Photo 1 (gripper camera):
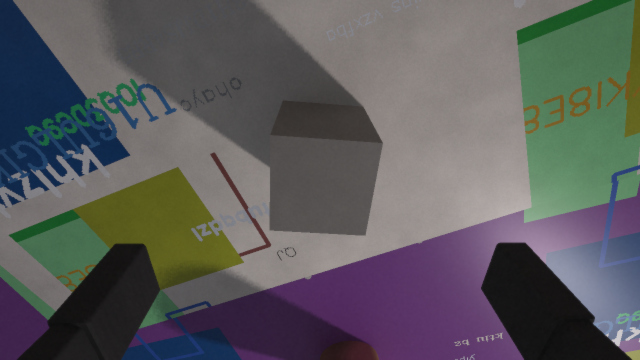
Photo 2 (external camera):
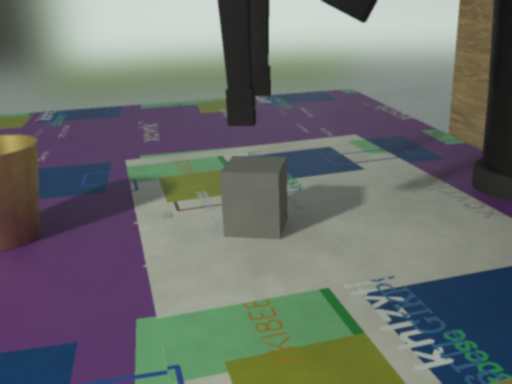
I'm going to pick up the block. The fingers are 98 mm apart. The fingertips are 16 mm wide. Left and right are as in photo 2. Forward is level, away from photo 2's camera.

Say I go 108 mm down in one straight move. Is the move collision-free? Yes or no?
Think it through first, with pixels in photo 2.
Path of the gripper's tip: [251, 108] to [257, 235]
Height above the table: 100 mm to -8 mm
After 101 mm, a finger hits the table at [260, 253].
Answer: No
